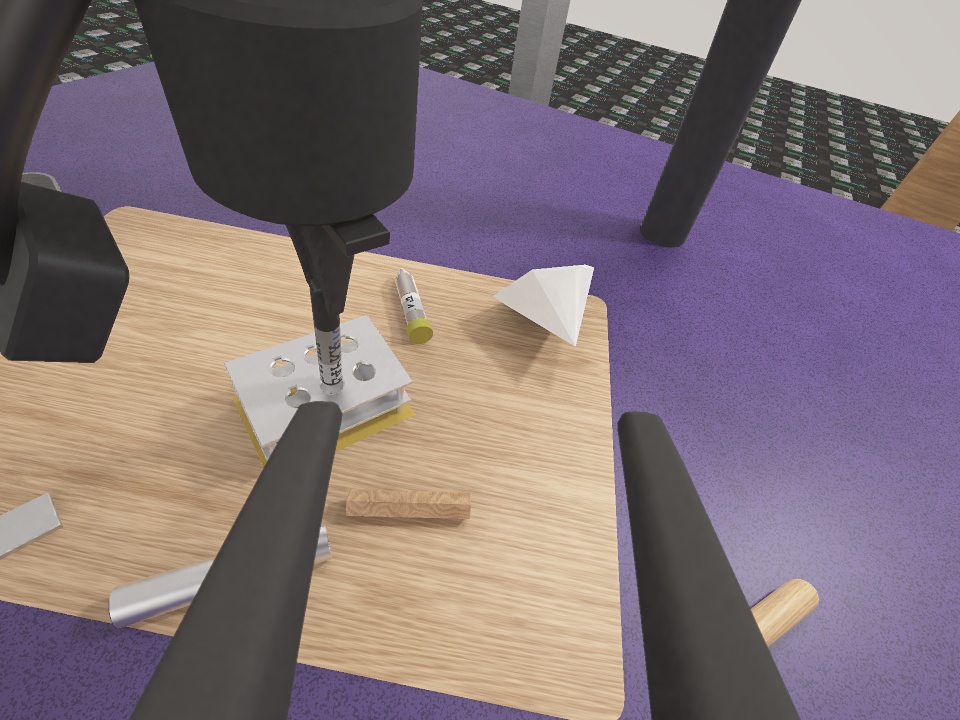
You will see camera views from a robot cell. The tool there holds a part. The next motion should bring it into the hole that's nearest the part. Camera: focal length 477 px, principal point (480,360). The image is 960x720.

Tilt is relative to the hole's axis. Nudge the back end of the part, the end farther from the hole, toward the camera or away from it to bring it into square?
Away from it
